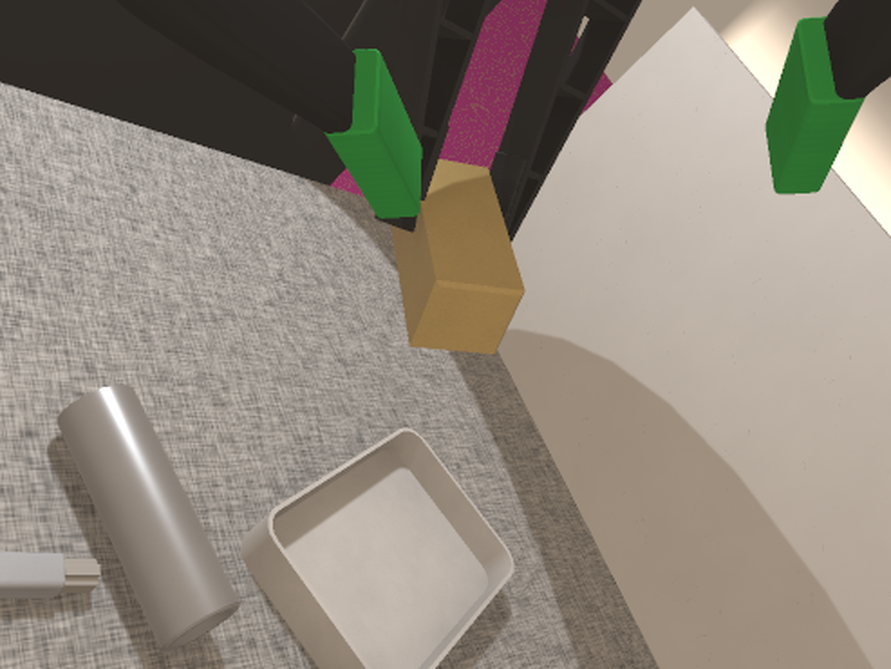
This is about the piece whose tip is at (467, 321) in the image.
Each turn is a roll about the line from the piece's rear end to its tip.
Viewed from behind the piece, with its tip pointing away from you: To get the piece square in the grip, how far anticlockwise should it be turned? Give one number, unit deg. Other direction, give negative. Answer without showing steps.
19
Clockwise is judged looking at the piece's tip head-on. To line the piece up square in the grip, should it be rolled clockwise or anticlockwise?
Clockwise
